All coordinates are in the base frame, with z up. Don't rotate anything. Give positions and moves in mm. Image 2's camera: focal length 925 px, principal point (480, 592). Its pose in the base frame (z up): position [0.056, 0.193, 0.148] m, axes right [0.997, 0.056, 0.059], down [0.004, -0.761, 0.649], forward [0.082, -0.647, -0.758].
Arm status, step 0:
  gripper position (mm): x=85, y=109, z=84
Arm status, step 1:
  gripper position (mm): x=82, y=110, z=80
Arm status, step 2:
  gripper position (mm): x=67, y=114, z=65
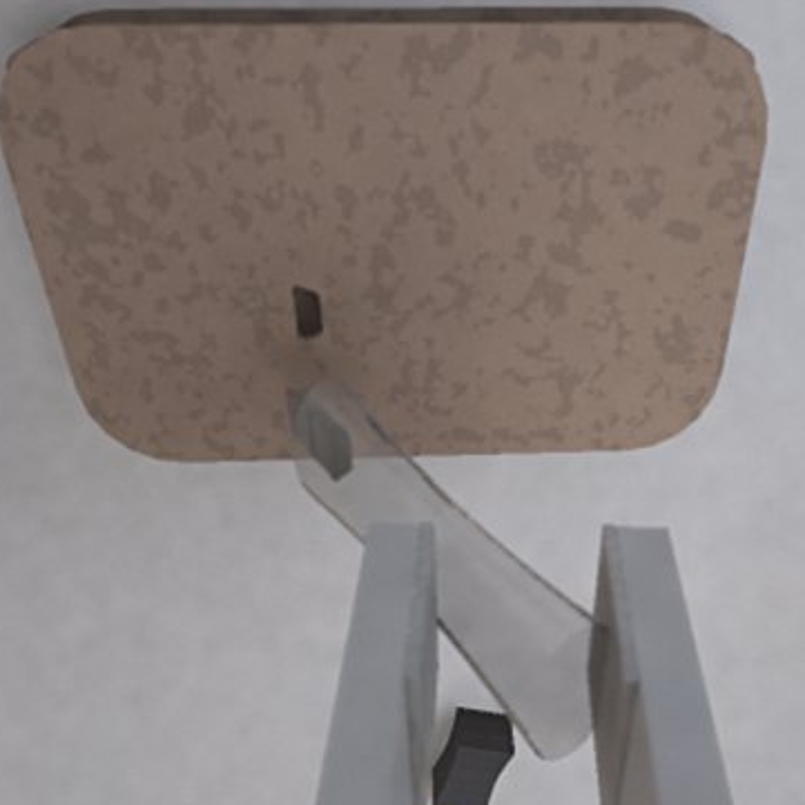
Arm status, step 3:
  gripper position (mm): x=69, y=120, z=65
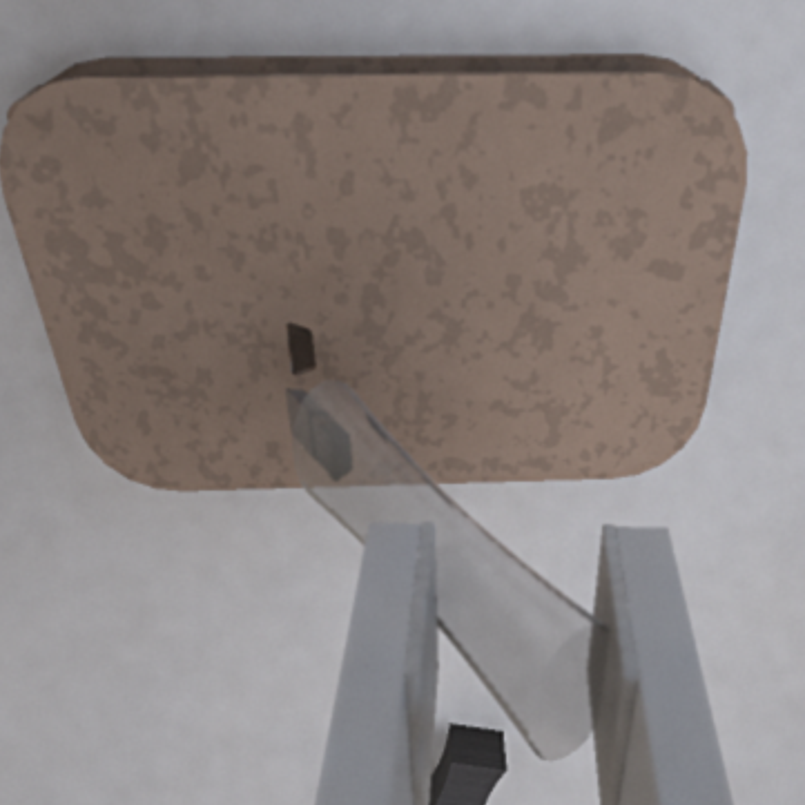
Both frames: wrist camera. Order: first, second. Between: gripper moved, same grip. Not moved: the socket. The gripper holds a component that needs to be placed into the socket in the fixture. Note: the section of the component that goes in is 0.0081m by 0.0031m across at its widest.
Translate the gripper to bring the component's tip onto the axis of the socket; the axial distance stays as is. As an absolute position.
x=69, y=124, z=65
